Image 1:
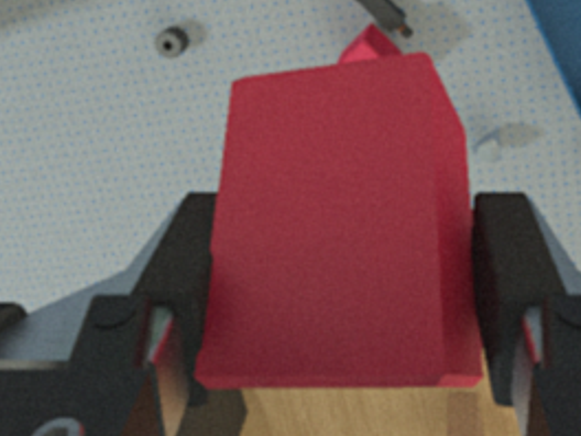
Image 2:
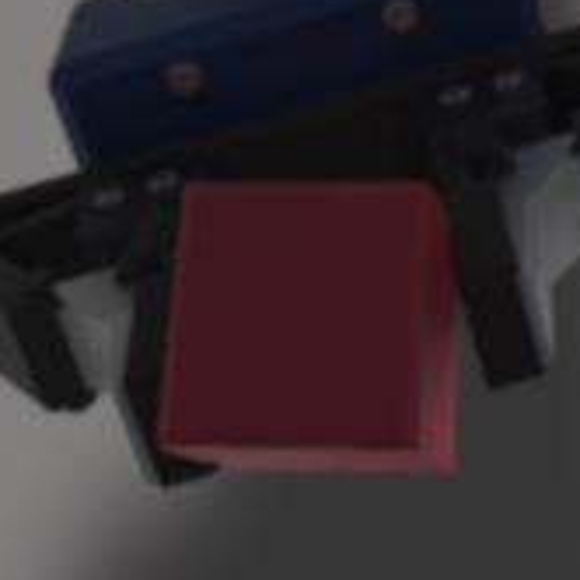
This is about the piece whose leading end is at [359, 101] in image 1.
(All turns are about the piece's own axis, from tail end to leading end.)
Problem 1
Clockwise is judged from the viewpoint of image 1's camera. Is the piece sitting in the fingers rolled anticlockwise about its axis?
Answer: yes

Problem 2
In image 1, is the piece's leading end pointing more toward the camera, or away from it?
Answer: away

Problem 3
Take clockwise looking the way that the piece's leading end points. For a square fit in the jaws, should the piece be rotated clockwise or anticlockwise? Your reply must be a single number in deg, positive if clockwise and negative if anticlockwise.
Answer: 16

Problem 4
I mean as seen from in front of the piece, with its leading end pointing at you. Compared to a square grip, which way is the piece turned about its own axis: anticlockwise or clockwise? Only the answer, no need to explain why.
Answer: clockwise
